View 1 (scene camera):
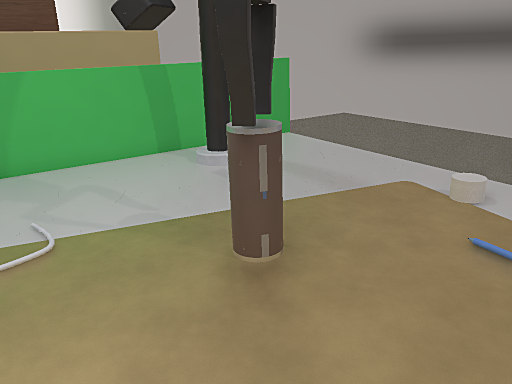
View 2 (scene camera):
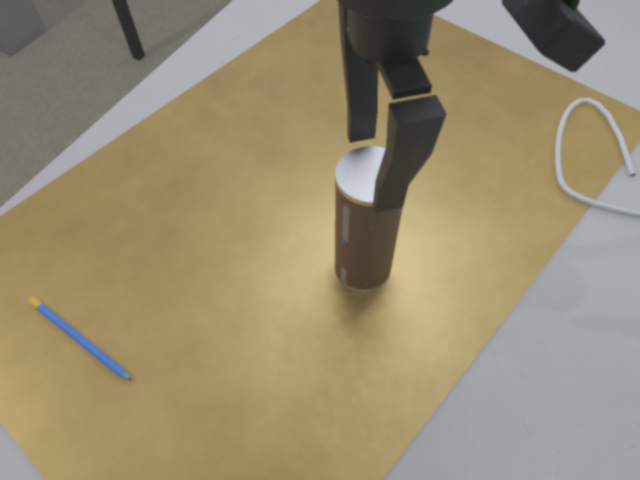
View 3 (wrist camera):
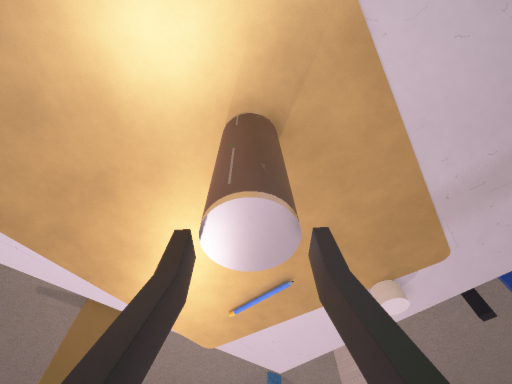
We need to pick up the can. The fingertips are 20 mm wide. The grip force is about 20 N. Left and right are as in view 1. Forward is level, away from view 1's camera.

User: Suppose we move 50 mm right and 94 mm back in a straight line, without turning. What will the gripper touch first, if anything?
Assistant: Nothing
